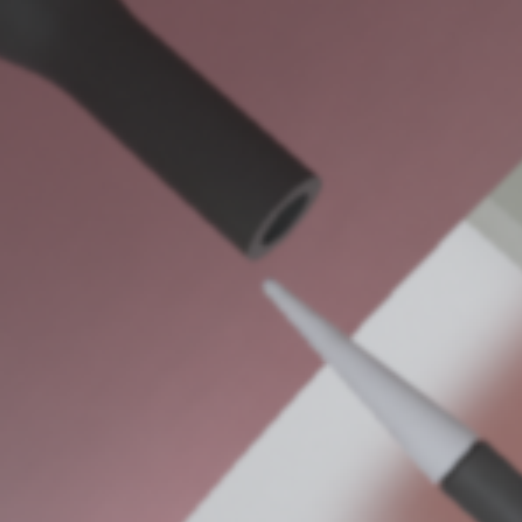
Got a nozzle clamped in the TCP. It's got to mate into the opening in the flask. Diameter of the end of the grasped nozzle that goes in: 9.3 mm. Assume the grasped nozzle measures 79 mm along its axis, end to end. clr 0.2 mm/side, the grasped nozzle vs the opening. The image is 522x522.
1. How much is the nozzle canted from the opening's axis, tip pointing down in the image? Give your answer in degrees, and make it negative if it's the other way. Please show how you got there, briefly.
Tip at (266, 282)
30 mm back along its center line: (419, 425)
If it were straight, that would be at (422, 421)
The difference has a component of 4.6 px down in the image
At about 7.12 px/mm, that's 4.6 / 7.12 = 0.6 mm
Its tail end leans asin(0.6 / 30) = 1° that way, so its tip points up in the image
Final answer: -1
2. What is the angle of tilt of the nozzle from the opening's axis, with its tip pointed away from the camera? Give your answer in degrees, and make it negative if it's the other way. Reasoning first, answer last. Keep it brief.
If it were straight, the nozzle would be seen about 77° from end-on
It's seen about 77° from end-on
Its tail end leans 77 - 77 = 0°
Final answer: 0
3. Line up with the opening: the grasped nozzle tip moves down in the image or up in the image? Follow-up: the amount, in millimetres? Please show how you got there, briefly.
Tip at (266, 282), opening at (285, 219)
Gap along the axis ≈ 3.5 mm
Pushed straight in, it lands at (248, 267)
Its miss has a component of 59.7 px down in the image
Scale that way ≈ 7.09 px/mm
Offset = 59.7 / 7.09 = 8.4 mm
Final answer: up, 8.4 mm
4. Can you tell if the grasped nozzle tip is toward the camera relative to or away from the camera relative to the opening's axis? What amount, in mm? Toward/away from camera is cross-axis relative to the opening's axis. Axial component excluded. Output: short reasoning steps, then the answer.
Tip at (266, 282), opening at (285, 219)
Gap along the axis ≈ 3.5 mm
Pushed straight in, it lands at (248, 267)
Its miss has a component of 4.1 px away from the camera
Scale that way ≈ 1.78 px/mm
Offset = 4.1 / 1.78 = 2.3 mm
Final answer: away, 2.3 mm
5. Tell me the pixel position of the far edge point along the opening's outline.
(290, 225)
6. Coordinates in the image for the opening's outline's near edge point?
(279, 212)
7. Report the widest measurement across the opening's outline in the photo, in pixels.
69 px
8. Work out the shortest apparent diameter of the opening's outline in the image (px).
18 px
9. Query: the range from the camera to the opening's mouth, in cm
15.2 cm
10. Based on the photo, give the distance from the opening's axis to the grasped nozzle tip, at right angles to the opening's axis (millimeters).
8.7 mm
